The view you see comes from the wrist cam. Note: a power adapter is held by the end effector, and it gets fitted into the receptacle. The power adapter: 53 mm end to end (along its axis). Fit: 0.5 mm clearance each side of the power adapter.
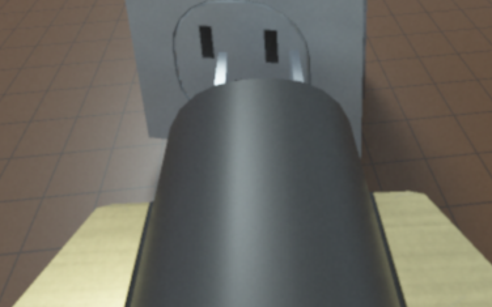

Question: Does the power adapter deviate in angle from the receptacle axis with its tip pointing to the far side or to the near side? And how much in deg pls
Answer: 5° to the far side

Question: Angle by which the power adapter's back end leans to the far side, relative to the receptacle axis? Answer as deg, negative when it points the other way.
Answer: -5
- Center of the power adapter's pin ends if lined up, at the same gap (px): [234, 81]
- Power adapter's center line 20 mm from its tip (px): [261, 179]
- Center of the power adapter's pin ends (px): [259, 88]
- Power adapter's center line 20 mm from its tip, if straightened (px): [230, 179]
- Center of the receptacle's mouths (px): [240, 66]

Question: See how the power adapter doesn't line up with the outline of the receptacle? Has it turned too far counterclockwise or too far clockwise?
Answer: clockwise
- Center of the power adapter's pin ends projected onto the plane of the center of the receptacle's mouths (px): [264, 72]
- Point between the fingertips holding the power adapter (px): [262, 207]
